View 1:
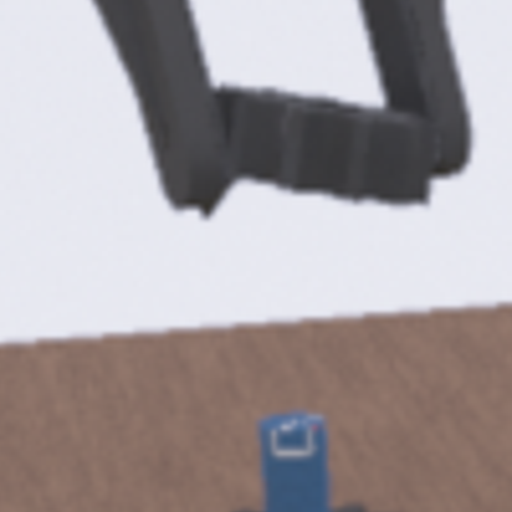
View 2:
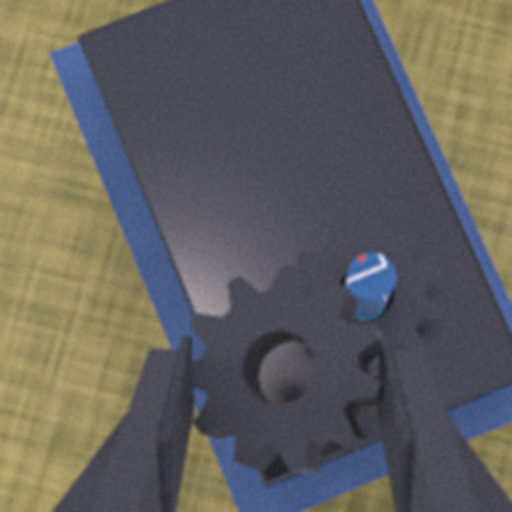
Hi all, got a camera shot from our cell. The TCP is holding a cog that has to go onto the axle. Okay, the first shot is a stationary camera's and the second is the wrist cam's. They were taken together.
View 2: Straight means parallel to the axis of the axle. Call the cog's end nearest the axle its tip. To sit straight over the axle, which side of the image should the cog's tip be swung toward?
Left
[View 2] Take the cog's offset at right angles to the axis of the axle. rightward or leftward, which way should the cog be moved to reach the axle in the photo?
rightward
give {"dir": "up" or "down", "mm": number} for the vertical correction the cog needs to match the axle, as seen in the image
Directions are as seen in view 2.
{"dir": "up", "mm": 20.9}
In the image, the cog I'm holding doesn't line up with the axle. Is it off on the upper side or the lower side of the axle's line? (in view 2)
lower
